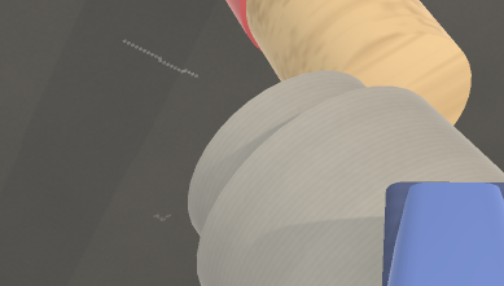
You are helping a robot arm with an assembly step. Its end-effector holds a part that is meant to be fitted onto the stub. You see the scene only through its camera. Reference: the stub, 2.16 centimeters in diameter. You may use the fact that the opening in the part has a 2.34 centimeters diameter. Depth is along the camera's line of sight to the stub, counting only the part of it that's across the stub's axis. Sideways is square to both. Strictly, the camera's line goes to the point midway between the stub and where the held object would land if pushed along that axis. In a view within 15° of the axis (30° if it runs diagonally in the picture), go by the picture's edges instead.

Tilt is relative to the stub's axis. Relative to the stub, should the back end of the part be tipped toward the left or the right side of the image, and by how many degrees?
Toward the left side, 9 degrees
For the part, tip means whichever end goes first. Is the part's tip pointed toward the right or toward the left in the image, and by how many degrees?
Toward the left, 9°
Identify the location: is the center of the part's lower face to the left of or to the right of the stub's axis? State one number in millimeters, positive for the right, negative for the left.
-15.3
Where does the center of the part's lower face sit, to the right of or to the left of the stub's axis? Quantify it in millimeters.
Left, 15.3 mm
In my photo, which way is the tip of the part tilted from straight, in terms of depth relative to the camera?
Toward the camera
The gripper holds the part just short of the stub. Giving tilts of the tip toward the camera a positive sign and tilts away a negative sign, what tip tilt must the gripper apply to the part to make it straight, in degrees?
-8°
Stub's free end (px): [396, 106]
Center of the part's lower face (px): [285, 163]
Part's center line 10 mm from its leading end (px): [333, 215]
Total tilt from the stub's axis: 12 degrees
